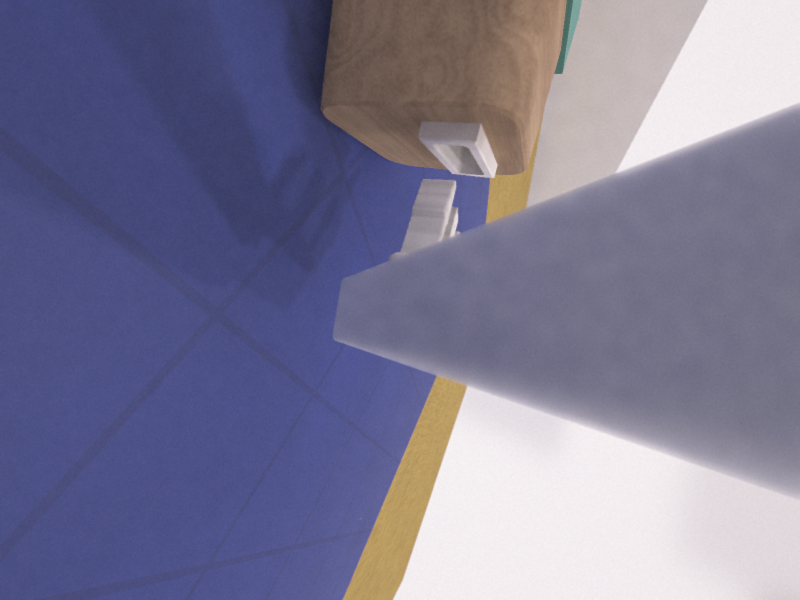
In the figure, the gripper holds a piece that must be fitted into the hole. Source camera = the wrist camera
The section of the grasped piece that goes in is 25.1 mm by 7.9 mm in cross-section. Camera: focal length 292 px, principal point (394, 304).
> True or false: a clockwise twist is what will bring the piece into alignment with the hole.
False
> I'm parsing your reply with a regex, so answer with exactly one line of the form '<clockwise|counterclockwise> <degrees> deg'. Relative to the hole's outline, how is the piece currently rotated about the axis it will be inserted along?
clockwise 4 deg
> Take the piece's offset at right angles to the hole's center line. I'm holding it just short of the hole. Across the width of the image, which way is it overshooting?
To the left.
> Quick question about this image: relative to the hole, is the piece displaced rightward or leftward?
It's displaced leftward.
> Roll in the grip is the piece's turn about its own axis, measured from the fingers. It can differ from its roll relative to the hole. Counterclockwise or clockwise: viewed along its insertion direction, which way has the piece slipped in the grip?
It has slipped clockwise in the grip.
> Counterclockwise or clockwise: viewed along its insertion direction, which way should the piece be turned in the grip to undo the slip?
It should be turned counterclockwise in the grip.
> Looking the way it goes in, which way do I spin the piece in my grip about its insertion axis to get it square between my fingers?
Counterclockwise
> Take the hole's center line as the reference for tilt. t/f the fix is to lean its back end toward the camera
false
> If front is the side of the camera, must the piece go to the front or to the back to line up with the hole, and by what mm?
To the back, 6.9 mm.
